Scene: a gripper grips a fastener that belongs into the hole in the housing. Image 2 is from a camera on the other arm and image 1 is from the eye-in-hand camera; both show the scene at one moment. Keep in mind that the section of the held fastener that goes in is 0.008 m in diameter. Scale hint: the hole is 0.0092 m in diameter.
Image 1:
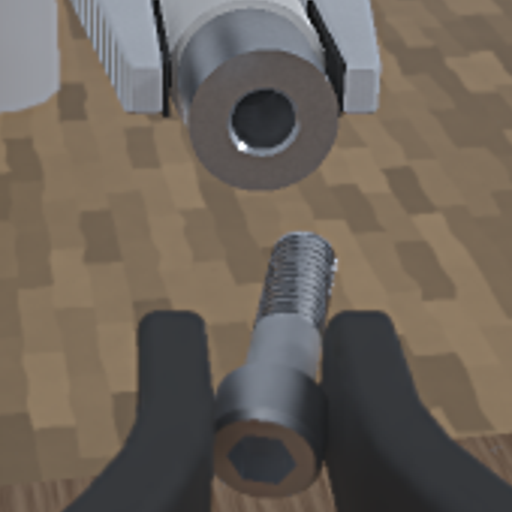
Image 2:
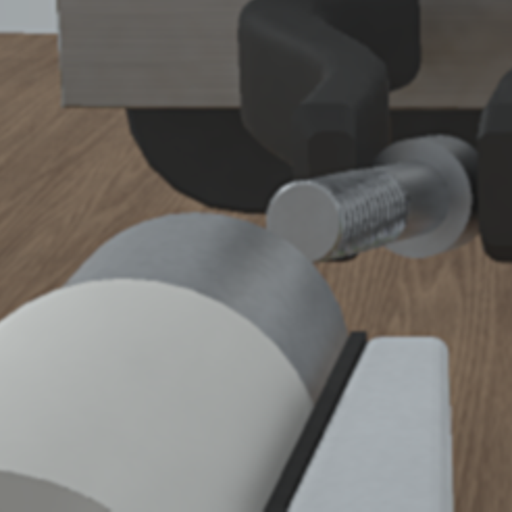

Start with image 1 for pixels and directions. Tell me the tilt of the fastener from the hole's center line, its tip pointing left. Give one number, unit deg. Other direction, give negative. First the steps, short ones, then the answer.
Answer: Tip at [304, 256]
30 mm back along its center line: [268, 429]
If it were straight, that would be at [350, 388]
The difference has a component of 91.9 px left
At about 9.83 px/mm, that's 91.9 / 9.83 = 9.3 mm
Its back end leans asin(9.3 / 30) = 18° that way, so its tip points right
Answer: -18

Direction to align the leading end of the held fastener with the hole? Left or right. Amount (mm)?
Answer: Right, 1.0 mm

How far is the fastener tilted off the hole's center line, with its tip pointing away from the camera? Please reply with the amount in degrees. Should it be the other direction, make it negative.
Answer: -5

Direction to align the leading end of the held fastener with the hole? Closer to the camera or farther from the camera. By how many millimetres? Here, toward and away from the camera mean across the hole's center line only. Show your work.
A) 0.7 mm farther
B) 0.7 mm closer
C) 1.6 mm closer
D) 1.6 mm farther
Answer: Image 1: tip at [304, 256], hole at [264, 121]
Image 2: tip at [303, 223], hole at [201, 356]
Let g be the gap along the axis, d the offset away from image 1's camera, and s the offset to the right in image 1
s ≈ -1.0 mm
In image 1 it looks 16.7 mm out along the axis: 0.38 g + 0.92 d + 0.01 s = 16.7
In image 2 it looks 14.8 mm out along the axis: 0.4 g - 0.89 d - 0.2 s = 14.8
Solving: g = 40.1 mm, d = 1.6 mm
Answer: C
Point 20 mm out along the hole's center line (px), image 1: [284, 177]
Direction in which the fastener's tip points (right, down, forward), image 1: [0.14, -0.53, 0.83]
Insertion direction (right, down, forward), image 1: [-0.13, -0.38, 0.91]
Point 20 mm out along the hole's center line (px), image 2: [255, 271]
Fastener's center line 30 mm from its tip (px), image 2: [427, 196]
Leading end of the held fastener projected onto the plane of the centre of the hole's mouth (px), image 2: [207, 379]
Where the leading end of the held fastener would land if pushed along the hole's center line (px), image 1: [261, 133]
